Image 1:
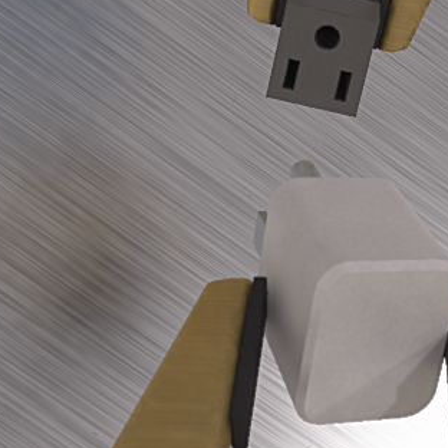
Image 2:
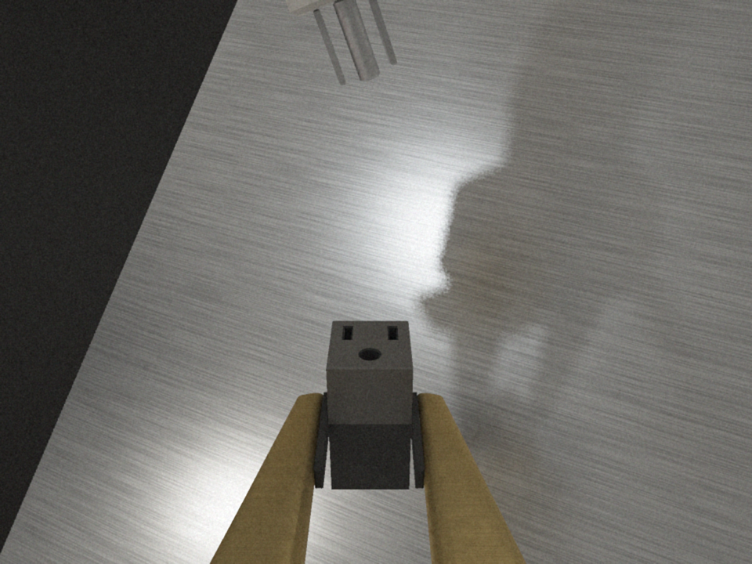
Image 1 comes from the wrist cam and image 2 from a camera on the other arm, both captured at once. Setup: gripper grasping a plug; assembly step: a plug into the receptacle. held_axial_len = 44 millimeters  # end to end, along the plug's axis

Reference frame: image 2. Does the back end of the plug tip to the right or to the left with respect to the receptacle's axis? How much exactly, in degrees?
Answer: 20° left

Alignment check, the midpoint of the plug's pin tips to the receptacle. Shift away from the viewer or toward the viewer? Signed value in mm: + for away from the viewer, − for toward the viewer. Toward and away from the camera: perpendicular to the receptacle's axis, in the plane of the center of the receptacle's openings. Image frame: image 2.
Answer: -4.4

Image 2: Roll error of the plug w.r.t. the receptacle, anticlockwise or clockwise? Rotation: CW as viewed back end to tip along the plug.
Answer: Anticlockwise

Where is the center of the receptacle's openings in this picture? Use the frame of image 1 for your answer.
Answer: [321, 60]

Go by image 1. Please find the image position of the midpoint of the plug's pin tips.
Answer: [297, 200]

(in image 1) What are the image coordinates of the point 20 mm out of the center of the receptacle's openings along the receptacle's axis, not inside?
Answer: [317, 88]

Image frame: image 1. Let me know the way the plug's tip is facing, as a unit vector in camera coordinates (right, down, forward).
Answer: [-0.31, -0.38, 0.87]

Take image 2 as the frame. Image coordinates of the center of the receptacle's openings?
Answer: [370, 342]

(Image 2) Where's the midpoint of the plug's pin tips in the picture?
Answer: [369, 76]

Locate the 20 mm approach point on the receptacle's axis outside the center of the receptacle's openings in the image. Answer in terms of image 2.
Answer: [369, 276]

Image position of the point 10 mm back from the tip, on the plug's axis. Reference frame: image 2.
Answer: [354, 31]

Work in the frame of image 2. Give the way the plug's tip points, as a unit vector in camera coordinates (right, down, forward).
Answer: [0.34, 0.84, 0.41]

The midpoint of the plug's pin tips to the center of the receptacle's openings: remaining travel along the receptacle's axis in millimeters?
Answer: 68.7 mm

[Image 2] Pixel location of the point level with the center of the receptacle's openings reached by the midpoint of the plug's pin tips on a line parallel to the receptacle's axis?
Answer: [370, 334]

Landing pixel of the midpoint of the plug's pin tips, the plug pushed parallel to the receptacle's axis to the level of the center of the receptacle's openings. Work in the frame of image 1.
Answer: [317, 77]
